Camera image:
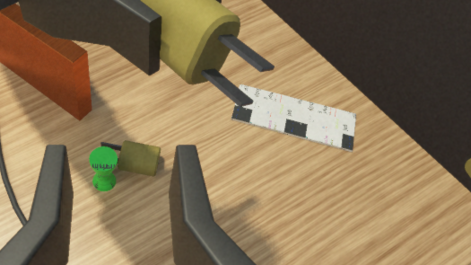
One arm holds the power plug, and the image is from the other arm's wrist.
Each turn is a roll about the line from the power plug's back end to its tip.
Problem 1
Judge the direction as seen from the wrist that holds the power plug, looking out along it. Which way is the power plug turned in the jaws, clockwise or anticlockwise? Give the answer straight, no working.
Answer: Anticlockwise
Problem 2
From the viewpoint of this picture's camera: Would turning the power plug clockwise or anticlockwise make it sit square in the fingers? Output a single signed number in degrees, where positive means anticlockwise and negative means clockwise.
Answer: 25
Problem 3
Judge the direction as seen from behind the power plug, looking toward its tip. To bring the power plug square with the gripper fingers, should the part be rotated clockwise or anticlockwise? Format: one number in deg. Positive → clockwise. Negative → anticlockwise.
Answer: 25
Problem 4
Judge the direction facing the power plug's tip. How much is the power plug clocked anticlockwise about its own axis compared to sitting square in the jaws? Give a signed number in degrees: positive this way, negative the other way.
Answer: -25
